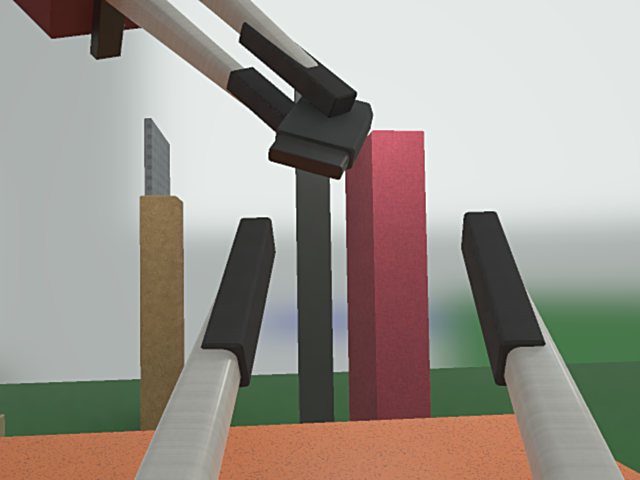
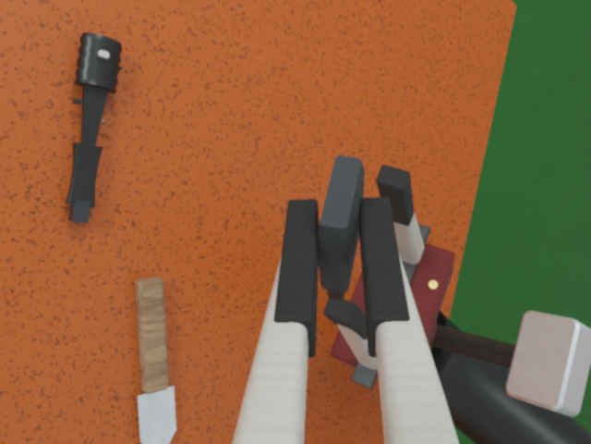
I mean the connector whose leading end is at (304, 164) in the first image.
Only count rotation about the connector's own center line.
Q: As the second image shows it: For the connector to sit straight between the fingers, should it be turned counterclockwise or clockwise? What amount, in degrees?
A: Counterclockwise, 12.0 degrees
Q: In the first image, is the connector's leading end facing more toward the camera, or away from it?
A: Toward
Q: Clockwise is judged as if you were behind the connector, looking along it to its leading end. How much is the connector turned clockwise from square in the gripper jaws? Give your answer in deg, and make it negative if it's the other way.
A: 12.0
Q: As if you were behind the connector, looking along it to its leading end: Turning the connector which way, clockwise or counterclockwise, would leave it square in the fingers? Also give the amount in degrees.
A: Counterclockwise, 12.0 degrees
